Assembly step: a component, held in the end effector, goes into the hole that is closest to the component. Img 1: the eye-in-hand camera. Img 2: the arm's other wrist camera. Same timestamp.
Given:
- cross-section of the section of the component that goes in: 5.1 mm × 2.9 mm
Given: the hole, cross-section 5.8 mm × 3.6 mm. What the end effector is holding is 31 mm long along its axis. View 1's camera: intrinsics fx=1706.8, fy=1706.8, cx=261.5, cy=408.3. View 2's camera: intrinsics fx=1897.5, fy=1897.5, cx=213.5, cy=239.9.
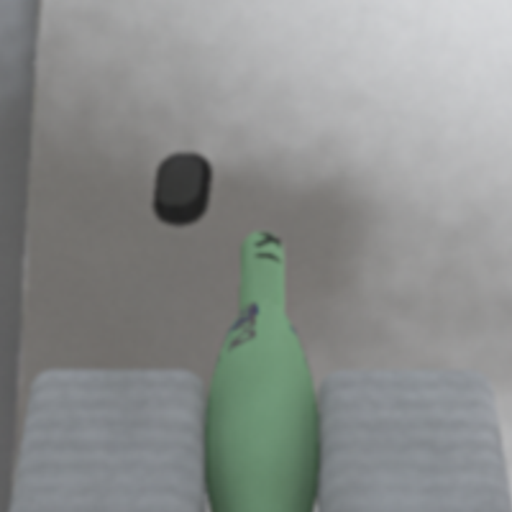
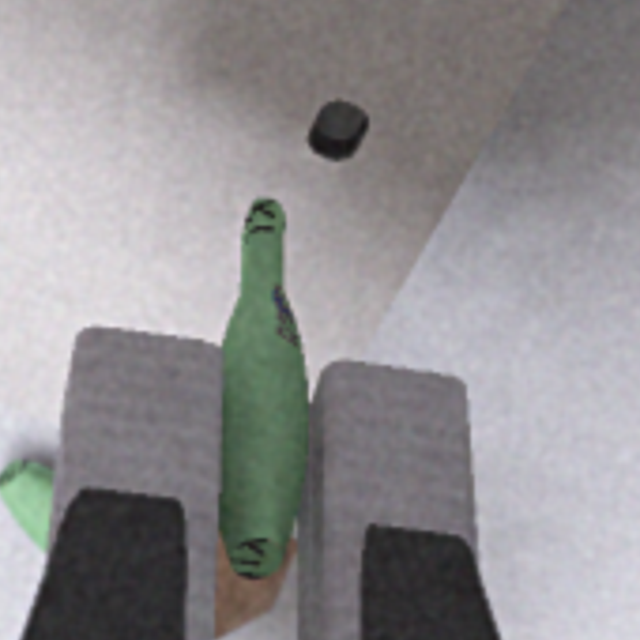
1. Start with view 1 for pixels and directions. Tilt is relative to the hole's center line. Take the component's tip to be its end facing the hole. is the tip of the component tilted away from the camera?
yes

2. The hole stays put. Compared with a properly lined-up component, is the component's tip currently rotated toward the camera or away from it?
The tip is rotated 4° away from the camera.

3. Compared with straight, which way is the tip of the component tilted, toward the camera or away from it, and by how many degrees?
Away from the camera, 4°

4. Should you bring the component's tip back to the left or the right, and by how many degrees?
The left, 9°

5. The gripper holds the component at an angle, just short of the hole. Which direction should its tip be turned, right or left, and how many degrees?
Left, 9 degrees

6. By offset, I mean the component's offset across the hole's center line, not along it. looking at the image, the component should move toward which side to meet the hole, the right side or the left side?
the left side

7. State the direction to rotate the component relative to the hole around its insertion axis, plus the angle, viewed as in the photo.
clockwise, 7°

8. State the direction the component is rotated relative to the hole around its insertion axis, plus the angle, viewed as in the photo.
counterclockwise, 7°

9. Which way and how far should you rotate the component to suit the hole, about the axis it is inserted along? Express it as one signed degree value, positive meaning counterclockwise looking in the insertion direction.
-7°
